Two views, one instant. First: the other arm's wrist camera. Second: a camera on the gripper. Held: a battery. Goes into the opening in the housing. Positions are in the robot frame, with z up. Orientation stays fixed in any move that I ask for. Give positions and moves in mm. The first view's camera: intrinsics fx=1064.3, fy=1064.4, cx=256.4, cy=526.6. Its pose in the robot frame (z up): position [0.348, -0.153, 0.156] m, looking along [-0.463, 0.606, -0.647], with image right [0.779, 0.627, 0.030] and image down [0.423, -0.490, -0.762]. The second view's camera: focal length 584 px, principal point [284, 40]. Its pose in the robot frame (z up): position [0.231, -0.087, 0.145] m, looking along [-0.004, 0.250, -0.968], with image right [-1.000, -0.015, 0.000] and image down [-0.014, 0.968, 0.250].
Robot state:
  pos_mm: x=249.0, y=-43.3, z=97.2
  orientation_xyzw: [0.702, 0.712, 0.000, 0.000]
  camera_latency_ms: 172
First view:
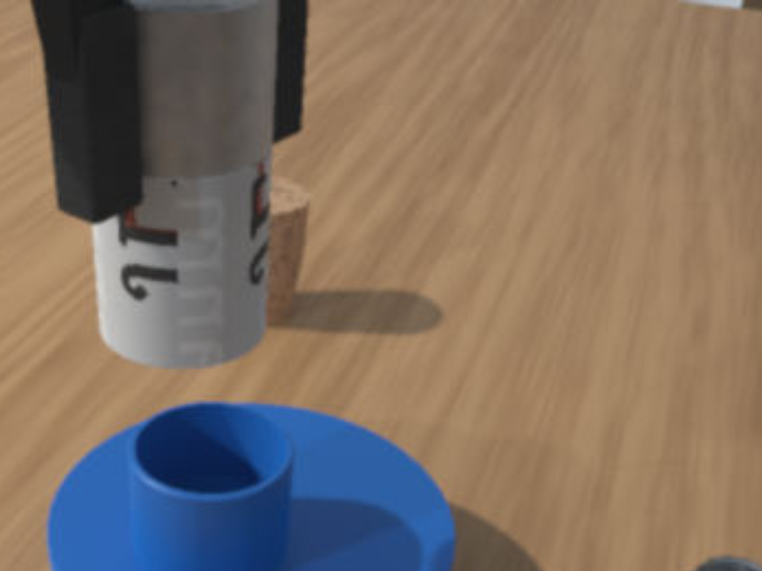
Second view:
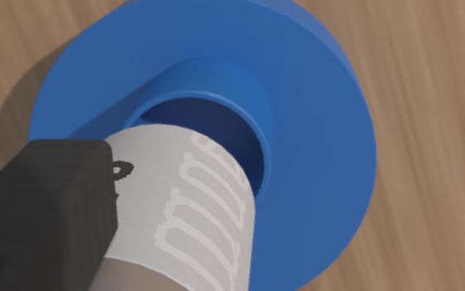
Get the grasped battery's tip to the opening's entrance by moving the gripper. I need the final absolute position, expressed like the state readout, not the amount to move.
x=249.1, y=-36.6, z=70.3

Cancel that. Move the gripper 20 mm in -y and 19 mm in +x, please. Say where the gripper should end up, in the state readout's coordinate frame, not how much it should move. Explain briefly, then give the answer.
Now at x=249.0, y=-43.3, z=97.2
Move by x=19.0, y=-20.0, z=0.0
x: 249.0 + 19.0 = 268.0
y: -43.3 - 20.0 = -63.3
z: 97.2 + 0.0 = 97.2
Answer: x=268.0, y=-63.3, z=97.2
